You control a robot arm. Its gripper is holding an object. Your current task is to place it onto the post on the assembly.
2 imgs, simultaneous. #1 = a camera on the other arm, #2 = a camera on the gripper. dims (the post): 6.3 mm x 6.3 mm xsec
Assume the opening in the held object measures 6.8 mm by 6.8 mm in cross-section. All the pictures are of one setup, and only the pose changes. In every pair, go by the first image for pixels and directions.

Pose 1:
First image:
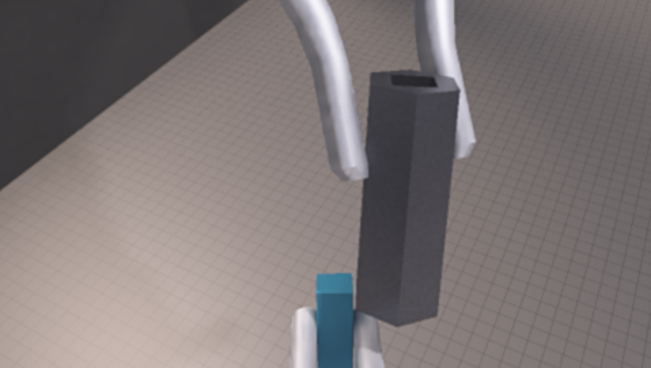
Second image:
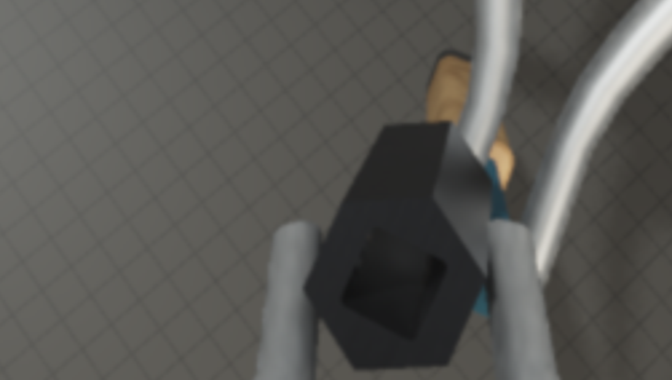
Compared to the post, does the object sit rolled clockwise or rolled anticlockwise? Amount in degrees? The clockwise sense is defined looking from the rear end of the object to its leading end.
Clockwise, 3.9 degrees

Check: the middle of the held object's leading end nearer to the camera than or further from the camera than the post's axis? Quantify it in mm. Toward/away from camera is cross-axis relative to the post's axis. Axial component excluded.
Nearer, 6.8 mm

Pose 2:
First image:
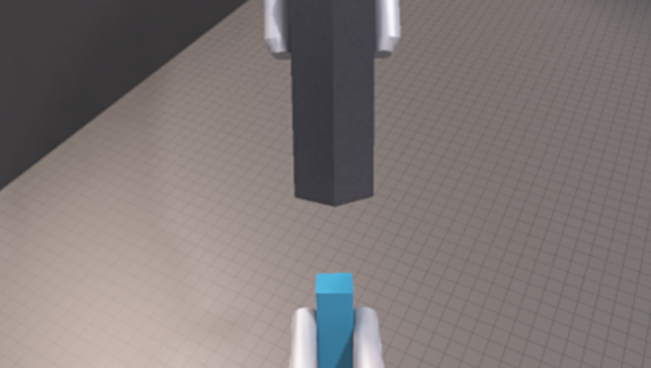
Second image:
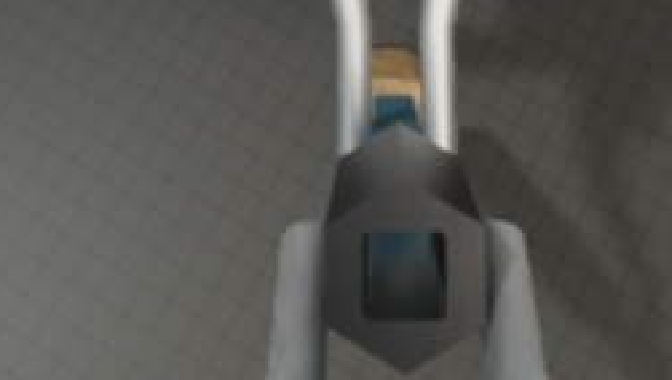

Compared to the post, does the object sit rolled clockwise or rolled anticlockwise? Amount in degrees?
0.0 degrees

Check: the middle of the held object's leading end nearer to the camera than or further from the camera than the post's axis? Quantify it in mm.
0.0 mm

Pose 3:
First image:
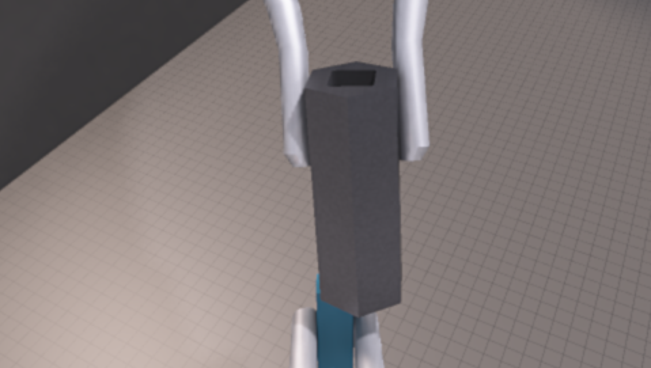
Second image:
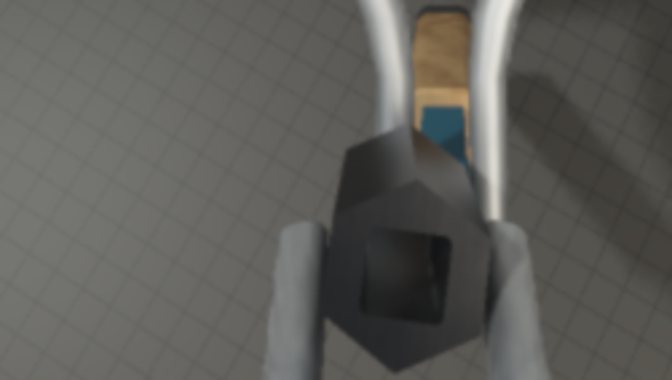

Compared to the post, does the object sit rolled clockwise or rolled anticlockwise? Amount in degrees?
Clockwise, 8.0 degrees

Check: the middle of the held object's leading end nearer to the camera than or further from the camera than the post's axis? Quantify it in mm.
Nearer, 5.5 mm

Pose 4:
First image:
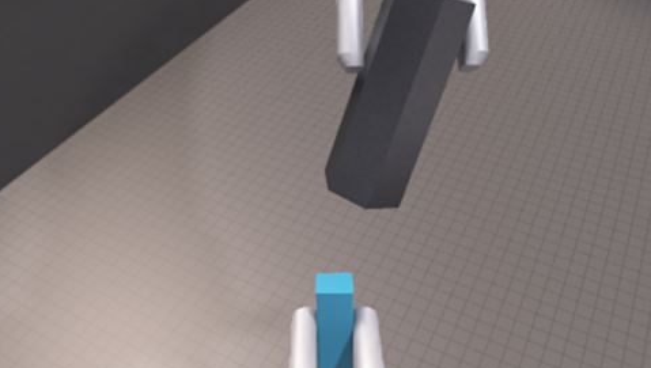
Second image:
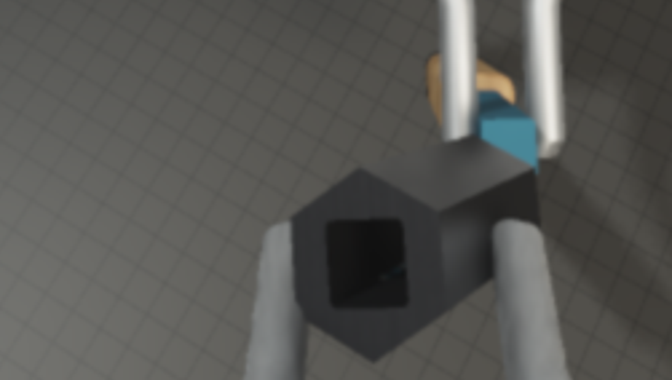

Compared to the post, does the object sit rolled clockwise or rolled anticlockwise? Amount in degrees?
Anticlockwise, 4.3 degrees

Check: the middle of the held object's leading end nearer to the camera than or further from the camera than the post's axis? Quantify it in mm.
Further, 4.4 mm

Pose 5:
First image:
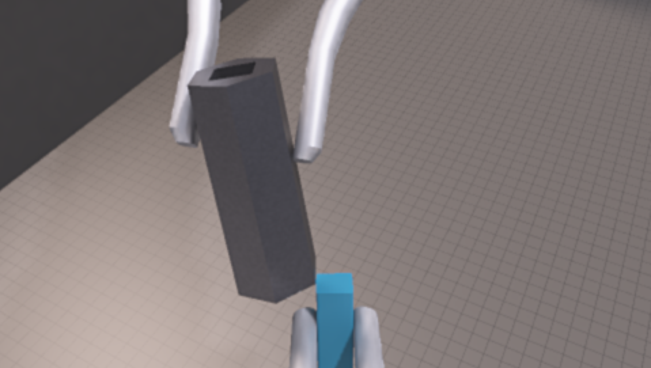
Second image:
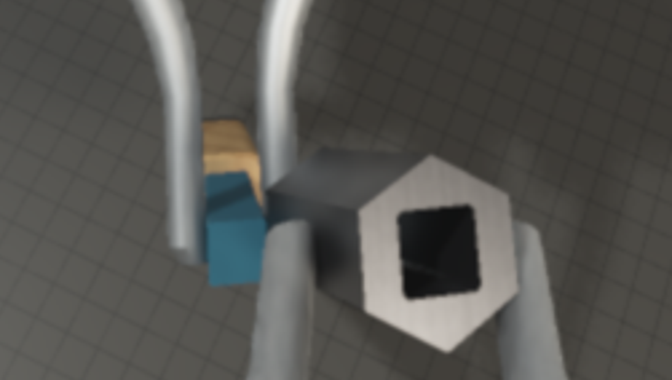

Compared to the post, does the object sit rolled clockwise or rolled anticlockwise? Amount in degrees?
Clockwise, 0.3 degrees

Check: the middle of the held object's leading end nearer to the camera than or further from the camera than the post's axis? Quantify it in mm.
Nearer, 2.5 mm

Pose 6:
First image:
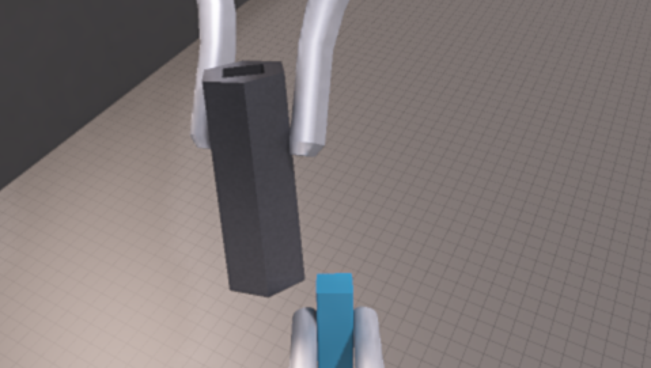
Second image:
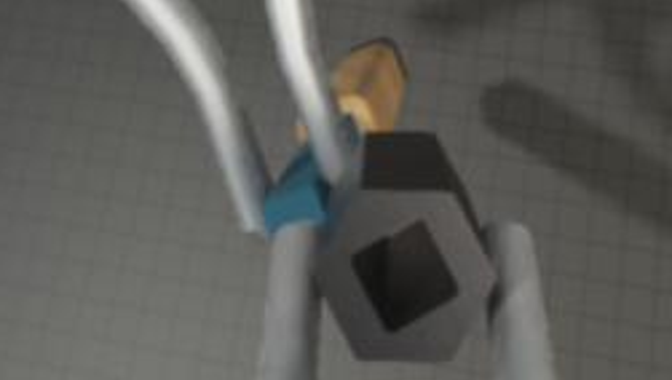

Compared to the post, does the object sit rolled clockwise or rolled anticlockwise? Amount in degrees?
Anticlockwise, 7.0 degrees

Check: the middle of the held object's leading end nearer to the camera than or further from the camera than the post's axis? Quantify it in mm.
Further, 1.3 mm
